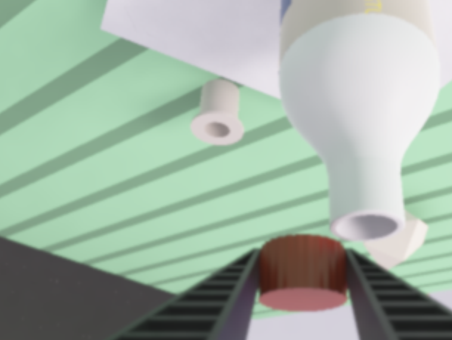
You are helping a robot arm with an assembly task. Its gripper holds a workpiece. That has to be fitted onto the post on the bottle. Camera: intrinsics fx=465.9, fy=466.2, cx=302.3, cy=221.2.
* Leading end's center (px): x=302, y=250
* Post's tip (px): x=366, y=228
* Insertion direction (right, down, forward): [0.00, -0.91, 0.42]
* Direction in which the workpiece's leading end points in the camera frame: [0.00, -0.91, 0.42]
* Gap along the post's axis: 2 mm
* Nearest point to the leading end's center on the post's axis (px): x=367, y=233
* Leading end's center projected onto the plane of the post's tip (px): x=302, y=245
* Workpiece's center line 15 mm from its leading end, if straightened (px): x=302, y=293
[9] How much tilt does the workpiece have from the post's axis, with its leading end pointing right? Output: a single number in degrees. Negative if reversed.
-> 0
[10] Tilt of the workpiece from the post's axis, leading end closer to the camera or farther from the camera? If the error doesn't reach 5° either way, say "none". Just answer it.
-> none
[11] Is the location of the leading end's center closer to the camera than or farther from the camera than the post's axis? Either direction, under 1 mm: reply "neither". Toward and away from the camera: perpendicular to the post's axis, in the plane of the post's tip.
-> Farther
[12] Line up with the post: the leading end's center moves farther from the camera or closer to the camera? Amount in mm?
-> Closer, 13 mm
